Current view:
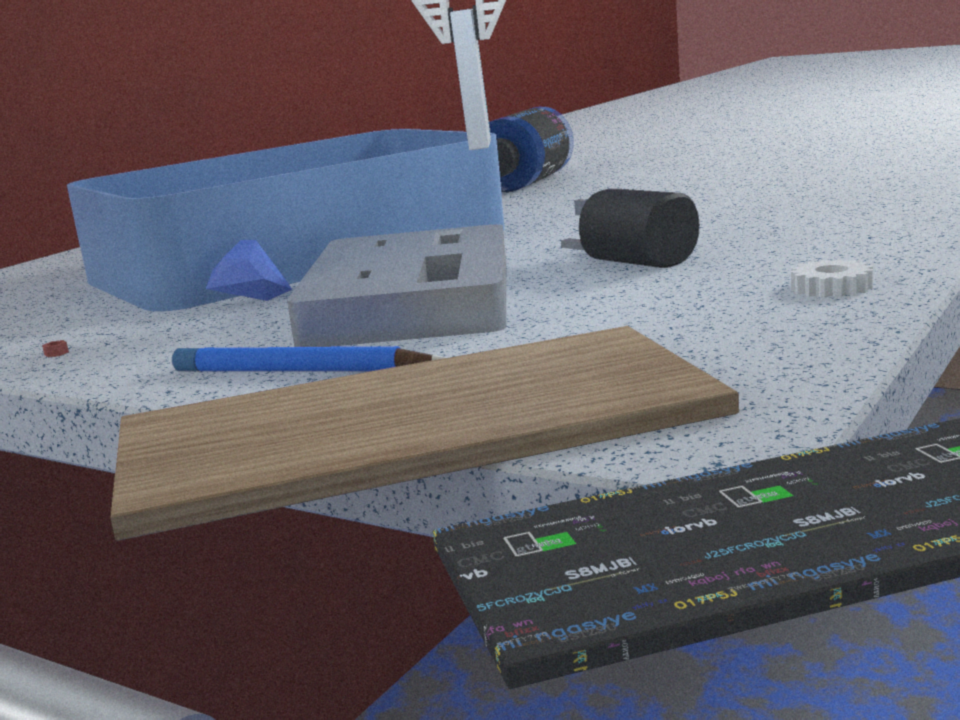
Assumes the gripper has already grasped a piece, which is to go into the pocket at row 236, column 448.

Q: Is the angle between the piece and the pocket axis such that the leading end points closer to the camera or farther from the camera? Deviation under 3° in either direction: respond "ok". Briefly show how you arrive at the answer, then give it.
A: If it were straight, the piece would be seen about 83° from end-on
It's seen about 83° from end-on
Its top leans 83 - 83 = 0°
So: ok
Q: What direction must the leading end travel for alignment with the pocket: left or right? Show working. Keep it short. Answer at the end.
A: Leading end at [480, 145], pocket at [448, 236]
Gap along the axis ≈ 44.2 mm
Pushed straight in, it lands at [489, 232]
Its miss has a component of 41.1 px right
Scale that way ≈ 1.95 px/mm
Offset = 41.1 / 1.95 = 21.1 mm
So: left
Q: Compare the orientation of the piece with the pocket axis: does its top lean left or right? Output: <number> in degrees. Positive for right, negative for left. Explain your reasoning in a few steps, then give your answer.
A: Leading end at [480, 145]
50 mm back along its center line: [466, 42]
If it were straight, that would be at [470, 42]
The difference has a component of 3.6 px left
At about 2.05 px/mm, that's 3.6 / 2.05 = 1.8 mm
Its top leans asin(1.8 / 50) = 2° that way, so its leading end points right
So: -2
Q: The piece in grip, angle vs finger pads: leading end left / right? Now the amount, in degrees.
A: 2° right
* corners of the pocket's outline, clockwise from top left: [439, 231], [459, 230], [457, 242], [436, 244]
